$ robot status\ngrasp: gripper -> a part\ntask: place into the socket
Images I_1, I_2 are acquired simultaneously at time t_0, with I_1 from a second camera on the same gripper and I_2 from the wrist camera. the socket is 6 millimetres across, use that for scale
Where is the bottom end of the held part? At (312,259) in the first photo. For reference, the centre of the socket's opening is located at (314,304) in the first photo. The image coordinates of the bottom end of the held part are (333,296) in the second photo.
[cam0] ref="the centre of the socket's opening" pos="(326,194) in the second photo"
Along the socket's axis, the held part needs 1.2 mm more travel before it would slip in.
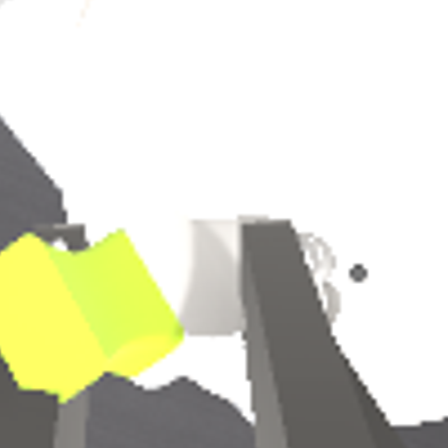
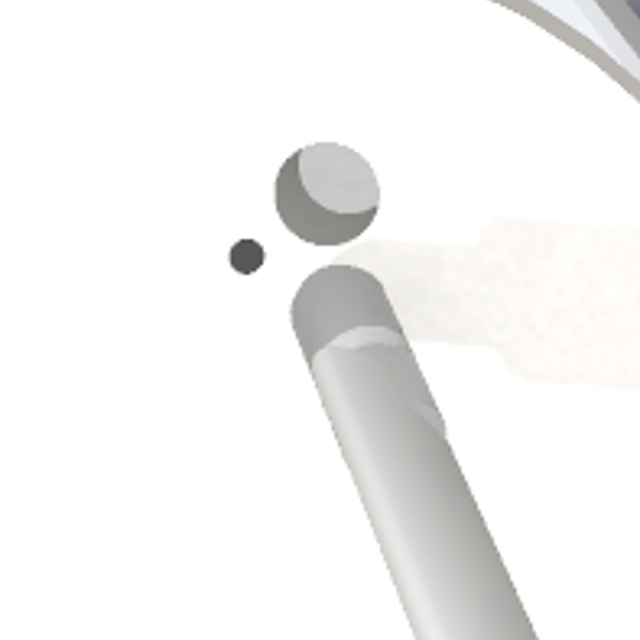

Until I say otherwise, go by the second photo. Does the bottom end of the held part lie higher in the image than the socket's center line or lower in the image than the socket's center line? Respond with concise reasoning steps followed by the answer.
Leading end at (333,296), socket at (326,194)
Gap along the axis ≈ 1.2 mm
Pushed straight in, it lands at (335,292)
Its miss has a component of 98.2 px down in the image
Scale that way ≈ 17.32 px/mm
Offset = 98.2 / 17.32 = 5.7 mm
Answer: Lower
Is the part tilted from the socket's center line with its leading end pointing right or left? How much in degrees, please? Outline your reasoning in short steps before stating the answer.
Leading end at (333,296)
20 mm back along its center line: (426,515)
If it were straight, that would be at (285,382)
The difference has a component of 133.5 px right
At about 20.63 px/mm, that's 133.5 / 20.63 = 6.5 mm
Its tail end leans asin(6.5 / 20) = 19° that way, so its leading end points left
Answer: Left, 19 deg
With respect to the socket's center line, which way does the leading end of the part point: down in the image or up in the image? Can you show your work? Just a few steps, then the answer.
Leading end at (333,296)
20 mm back along its center line: (426,515)
If it were straight, that would be at (285,382)
The difference has a component of 146.8 px down in the image
At about 20.01 px/mm, that's 146.8 / 20.01 = 7.3 mm
Its tail end leans asin(7.3 / 20) = 21° that way, so its leading end points up in the image
Answer: Up
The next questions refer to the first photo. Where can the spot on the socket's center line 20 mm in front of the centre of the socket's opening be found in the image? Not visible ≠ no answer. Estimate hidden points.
(343,411)
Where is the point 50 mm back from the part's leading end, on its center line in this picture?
(168,292)
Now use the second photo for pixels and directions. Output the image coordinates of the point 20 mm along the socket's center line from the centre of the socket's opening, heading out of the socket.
(277,260)
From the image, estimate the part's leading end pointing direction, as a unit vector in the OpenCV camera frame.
[-0.30, -0.48, 0.82]
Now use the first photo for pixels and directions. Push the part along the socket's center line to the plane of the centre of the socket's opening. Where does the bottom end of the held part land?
(311,254)
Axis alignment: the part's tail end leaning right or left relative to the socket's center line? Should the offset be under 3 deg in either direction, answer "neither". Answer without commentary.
Left
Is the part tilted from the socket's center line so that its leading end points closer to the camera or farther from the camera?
Farther
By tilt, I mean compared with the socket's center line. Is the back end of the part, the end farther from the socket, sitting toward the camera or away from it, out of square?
Toward the camera
